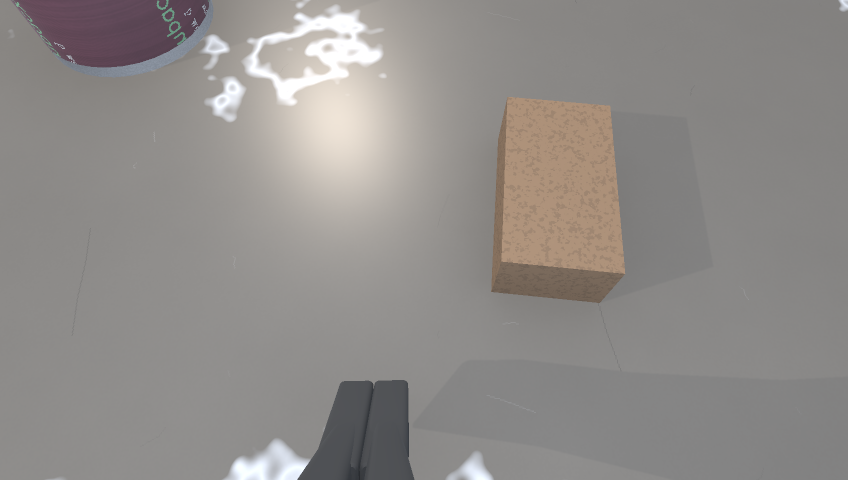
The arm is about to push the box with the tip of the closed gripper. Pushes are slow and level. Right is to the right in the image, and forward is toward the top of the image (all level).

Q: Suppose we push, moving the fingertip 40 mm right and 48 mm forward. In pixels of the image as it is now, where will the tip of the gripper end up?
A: (520, 242)

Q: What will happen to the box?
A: It slides along with almost no turn.
